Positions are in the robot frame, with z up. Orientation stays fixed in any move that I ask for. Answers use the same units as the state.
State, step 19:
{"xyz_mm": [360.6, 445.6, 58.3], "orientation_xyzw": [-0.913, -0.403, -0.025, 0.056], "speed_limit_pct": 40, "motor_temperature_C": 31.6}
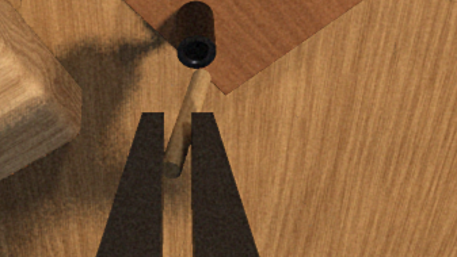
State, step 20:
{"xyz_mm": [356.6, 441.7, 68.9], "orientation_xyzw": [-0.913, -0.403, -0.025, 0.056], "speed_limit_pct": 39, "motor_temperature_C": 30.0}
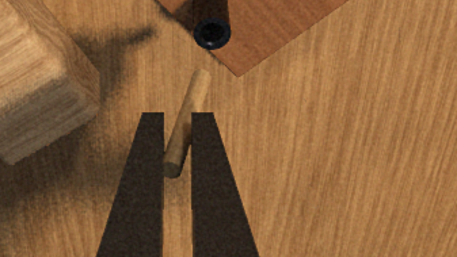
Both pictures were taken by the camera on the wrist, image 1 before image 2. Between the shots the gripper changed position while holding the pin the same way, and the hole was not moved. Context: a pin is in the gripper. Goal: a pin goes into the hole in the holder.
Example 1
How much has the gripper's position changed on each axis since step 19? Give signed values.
[-4.0, -3.9, 10.6]
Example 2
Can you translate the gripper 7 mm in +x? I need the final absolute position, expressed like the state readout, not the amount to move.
[363.6, 441.7, 68.9]
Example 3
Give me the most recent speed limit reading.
39%
